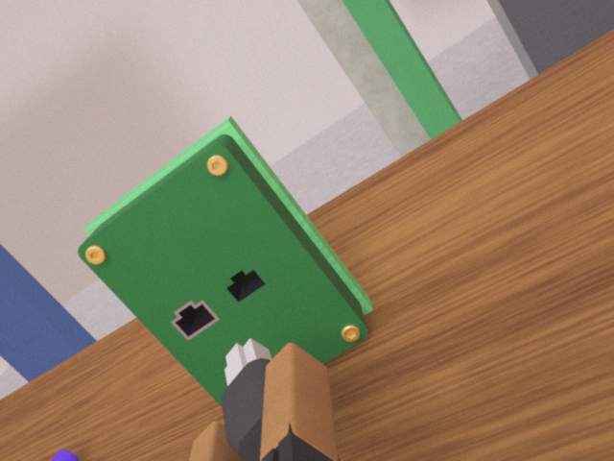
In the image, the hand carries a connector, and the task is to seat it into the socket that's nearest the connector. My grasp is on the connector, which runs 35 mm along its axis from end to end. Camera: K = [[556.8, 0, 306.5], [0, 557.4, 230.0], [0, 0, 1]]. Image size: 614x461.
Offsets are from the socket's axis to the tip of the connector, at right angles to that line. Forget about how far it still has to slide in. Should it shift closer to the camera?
Yes
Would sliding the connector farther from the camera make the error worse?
Yes
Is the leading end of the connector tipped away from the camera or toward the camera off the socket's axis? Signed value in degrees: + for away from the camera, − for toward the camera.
4
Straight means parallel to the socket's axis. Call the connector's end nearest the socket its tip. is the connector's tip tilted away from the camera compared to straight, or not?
yes
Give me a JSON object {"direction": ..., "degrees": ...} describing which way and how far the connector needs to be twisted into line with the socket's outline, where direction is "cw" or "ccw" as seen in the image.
{"direction": "cw", "degrees": 14}
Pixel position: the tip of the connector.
[246, 358]
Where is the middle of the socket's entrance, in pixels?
[245, 286]
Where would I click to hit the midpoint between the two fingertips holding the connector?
[259, 406]
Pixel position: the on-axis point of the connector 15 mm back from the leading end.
[254, 388]
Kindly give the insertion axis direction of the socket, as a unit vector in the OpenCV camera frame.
[-0.03, -0.35, 0.94]
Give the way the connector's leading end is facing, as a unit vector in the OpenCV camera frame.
[-0.23, -0.29, 0.93]
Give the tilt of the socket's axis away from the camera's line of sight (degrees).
26
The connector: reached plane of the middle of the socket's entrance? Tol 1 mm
No
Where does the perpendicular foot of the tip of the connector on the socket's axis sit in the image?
[236, 347]
